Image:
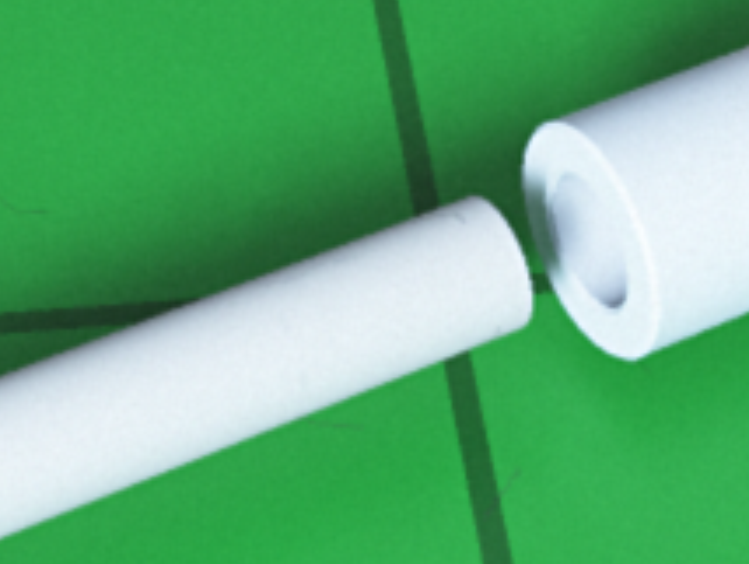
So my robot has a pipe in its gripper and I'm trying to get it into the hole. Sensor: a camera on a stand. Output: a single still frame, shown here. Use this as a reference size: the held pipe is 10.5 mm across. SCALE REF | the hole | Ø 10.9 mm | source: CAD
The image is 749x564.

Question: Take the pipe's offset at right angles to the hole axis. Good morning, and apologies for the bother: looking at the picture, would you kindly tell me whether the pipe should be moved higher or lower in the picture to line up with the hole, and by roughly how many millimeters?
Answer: Lower, by 1.1 mm
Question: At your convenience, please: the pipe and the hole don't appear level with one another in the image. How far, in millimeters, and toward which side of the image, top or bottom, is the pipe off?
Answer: Toward the top, 1.1 mm
